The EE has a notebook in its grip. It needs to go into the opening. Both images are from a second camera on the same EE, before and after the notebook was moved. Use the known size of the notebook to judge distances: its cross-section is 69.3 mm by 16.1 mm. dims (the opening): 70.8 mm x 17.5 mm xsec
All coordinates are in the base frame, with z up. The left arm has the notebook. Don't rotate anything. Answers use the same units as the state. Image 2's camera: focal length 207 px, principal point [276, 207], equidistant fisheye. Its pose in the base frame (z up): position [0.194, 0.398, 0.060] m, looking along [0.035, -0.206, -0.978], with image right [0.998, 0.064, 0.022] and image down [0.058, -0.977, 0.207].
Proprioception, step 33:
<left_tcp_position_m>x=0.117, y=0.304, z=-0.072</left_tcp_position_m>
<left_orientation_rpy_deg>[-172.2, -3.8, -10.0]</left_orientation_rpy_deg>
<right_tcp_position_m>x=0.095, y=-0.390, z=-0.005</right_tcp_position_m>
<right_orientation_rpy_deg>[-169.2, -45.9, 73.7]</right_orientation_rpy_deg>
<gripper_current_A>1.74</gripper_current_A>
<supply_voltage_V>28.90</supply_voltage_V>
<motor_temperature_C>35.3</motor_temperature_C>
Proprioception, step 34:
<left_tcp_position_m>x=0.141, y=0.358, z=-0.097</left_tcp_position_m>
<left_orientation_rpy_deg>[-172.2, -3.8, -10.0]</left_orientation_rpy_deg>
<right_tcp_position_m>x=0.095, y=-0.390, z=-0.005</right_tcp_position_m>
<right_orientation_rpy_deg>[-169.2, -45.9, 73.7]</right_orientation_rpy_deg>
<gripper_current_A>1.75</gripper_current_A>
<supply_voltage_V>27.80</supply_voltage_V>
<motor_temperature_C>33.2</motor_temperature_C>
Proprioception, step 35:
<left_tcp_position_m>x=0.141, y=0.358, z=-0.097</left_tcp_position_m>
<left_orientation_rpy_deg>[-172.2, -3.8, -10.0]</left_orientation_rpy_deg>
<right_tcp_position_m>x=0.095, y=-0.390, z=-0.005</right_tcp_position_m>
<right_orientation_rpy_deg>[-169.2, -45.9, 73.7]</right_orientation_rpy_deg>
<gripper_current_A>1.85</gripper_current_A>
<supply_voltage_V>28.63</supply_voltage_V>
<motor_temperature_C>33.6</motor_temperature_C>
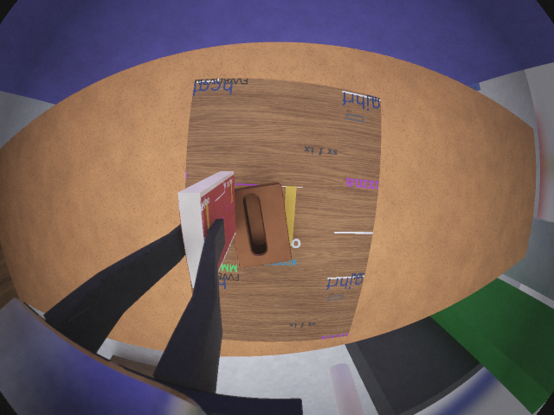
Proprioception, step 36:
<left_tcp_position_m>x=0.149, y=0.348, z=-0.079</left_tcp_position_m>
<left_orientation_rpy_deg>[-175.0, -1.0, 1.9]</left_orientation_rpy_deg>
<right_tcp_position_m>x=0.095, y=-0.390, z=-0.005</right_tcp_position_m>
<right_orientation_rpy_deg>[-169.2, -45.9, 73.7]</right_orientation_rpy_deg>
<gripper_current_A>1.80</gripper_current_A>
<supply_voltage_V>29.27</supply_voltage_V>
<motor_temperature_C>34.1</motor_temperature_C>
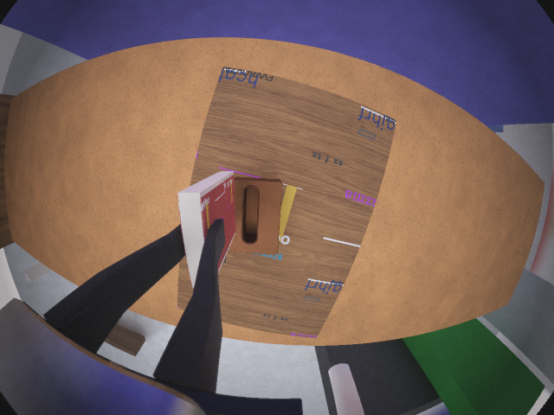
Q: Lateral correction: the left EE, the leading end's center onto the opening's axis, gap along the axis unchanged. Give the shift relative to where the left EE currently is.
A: x=0.021, y=-0.019, z=0.000
